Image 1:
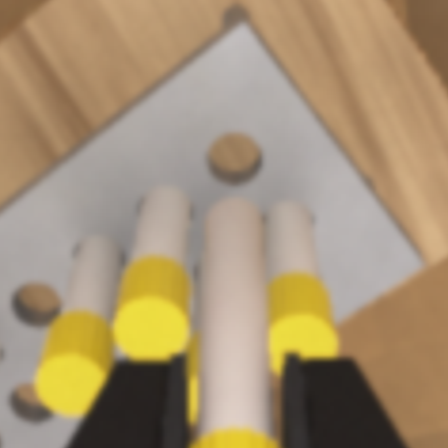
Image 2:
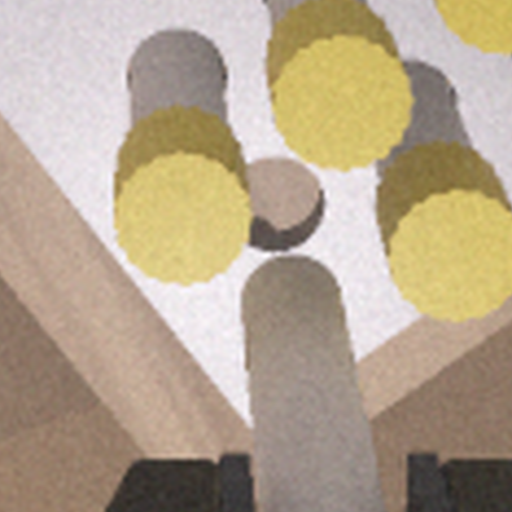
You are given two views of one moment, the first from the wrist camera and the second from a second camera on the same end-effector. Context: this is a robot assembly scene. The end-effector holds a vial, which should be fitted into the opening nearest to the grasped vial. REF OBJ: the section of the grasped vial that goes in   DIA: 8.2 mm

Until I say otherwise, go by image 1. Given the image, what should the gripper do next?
It's lined up and straight, so slide it straight in.

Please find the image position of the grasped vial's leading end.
(234, 221)

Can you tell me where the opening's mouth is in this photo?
(234, 159)

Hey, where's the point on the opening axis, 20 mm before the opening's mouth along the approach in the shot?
(235, 208)

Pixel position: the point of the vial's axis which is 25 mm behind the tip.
(234, 303)

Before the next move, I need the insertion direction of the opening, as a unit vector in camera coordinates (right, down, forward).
[0.00, -0.55, 0.83]

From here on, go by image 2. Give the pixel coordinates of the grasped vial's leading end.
(290, 298)

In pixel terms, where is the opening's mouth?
(274, 204)

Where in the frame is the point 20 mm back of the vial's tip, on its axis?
(304, 389)

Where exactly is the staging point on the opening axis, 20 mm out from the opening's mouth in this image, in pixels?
(285, 278)

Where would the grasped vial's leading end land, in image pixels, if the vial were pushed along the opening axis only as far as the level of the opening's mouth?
(276, 205)

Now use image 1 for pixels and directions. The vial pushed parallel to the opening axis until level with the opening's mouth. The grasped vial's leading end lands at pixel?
(233, 158)
